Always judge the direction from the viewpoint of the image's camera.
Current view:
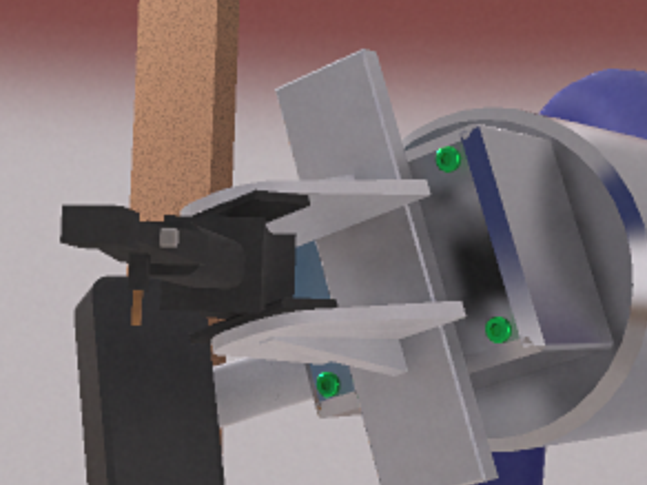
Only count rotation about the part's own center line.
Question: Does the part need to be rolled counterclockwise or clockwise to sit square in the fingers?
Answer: Counterclockwise
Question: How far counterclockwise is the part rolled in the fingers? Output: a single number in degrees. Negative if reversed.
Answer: -17.6
